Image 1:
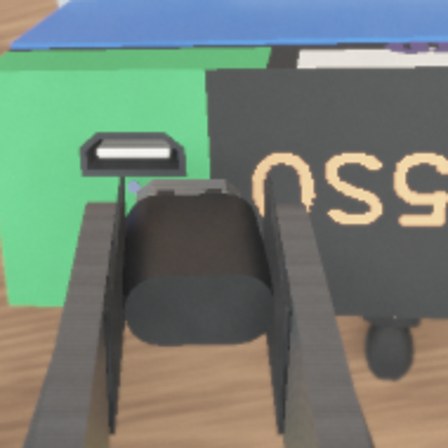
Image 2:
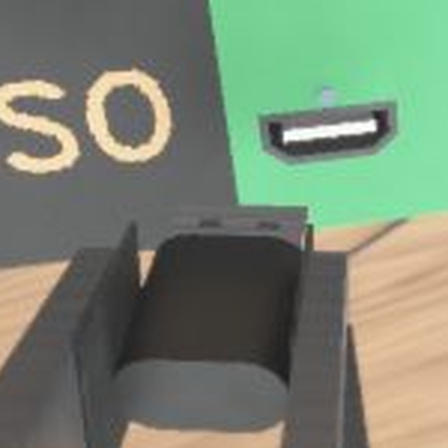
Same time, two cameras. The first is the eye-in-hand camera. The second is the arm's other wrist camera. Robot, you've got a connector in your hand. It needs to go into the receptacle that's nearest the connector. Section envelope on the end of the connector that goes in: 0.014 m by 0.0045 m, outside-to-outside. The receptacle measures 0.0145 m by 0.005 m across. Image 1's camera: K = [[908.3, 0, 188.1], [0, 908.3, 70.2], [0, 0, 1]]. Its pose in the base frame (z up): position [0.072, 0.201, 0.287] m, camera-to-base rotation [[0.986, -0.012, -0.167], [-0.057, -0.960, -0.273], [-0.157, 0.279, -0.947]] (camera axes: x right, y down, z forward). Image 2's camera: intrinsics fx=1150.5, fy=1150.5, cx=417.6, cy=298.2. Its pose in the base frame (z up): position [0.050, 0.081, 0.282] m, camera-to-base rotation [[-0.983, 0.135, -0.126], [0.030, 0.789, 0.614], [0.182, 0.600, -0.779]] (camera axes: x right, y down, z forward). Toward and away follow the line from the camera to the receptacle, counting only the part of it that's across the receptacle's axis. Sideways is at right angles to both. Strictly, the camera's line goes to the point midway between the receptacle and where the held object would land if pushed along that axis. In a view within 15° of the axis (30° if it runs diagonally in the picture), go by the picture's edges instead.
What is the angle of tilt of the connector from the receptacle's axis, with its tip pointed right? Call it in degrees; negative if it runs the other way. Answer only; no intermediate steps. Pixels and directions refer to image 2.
11
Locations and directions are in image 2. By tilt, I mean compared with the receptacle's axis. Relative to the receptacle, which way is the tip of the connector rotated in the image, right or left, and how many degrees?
Right, 11 degrees
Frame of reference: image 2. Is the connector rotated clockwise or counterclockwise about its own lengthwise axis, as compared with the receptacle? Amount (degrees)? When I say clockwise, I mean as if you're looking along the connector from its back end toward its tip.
clockwise, 4 degrees
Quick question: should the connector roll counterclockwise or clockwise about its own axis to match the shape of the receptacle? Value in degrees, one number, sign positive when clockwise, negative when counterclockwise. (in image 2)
-4
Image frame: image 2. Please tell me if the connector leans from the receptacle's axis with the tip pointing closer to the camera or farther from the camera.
farther
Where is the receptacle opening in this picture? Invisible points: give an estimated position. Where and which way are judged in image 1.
[132, 154]
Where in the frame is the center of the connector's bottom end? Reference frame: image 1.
[188, 193]
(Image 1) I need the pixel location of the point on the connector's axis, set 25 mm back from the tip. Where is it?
[197, 290]
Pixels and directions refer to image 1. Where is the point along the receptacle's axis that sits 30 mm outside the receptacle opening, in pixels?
[79, 243]
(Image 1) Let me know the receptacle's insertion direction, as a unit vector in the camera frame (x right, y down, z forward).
[0.16, -0.28, 0.95]
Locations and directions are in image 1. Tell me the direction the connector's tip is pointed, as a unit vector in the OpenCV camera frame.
[-0.04, -0.29, 0.96]
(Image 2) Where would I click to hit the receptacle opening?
[330, 134]
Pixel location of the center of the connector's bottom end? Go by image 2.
[245, 220]
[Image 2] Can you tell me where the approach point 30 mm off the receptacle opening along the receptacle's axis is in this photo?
[366, 279]
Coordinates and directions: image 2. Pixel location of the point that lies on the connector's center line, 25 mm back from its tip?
[208, 367]
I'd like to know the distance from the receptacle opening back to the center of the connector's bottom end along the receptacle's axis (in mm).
15.7 mm
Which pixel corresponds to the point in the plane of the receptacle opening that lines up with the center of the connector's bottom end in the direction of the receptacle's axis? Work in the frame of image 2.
[237, 149]
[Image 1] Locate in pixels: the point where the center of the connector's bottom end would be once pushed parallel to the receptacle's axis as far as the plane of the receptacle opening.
[204, 151]
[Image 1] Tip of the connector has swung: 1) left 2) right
1
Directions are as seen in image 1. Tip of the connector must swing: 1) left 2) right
2
